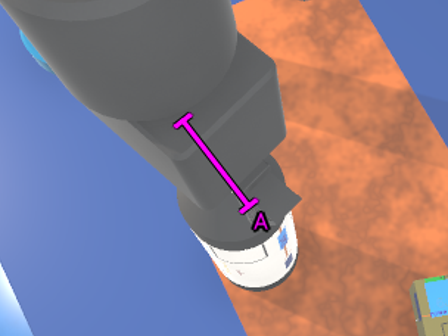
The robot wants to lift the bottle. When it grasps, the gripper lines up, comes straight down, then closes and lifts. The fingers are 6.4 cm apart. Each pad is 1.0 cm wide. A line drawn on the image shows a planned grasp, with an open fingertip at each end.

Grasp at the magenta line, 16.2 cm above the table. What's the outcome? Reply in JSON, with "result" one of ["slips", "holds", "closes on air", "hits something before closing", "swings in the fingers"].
{"result": "holds"}
